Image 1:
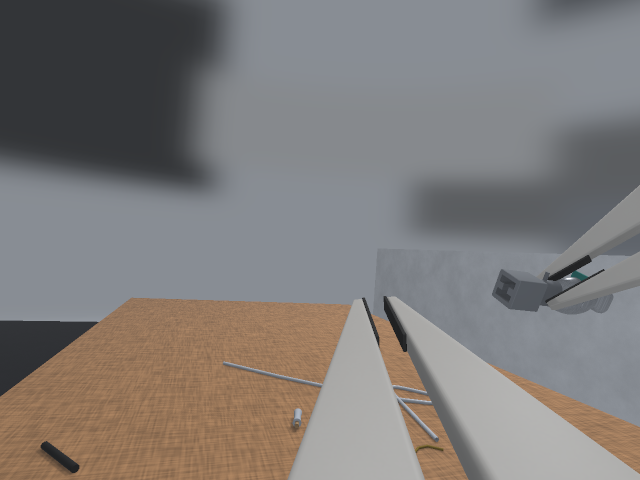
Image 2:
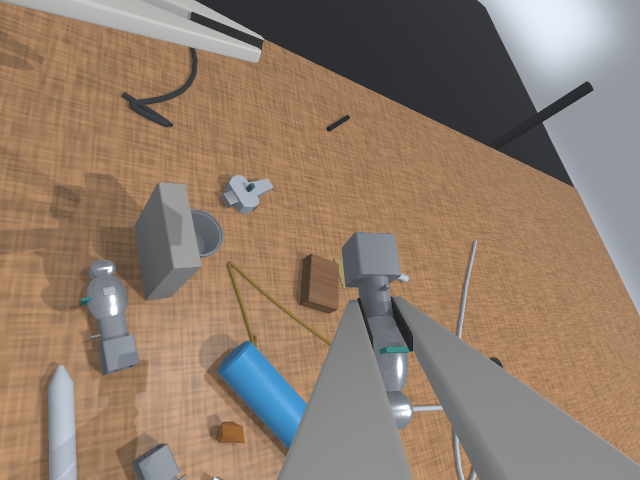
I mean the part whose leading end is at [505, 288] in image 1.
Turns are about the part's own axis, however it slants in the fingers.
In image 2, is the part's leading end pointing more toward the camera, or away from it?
away
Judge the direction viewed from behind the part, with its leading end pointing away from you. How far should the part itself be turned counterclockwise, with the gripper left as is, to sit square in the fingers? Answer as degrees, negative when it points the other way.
+18
